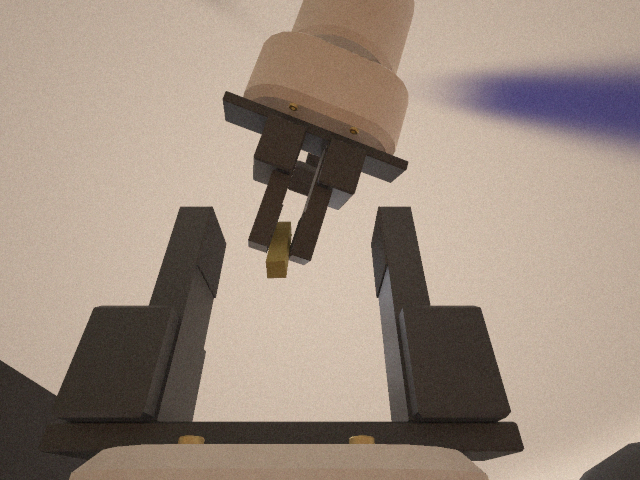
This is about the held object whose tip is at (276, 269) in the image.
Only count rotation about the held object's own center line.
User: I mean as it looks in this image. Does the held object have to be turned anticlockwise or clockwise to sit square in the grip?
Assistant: Clockwise
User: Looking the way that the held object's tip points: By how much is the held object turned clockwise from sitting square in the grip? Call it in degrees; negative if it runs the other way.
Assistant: 21.7
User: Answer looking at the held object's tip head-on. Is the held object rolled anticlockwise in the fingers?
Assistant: Yes
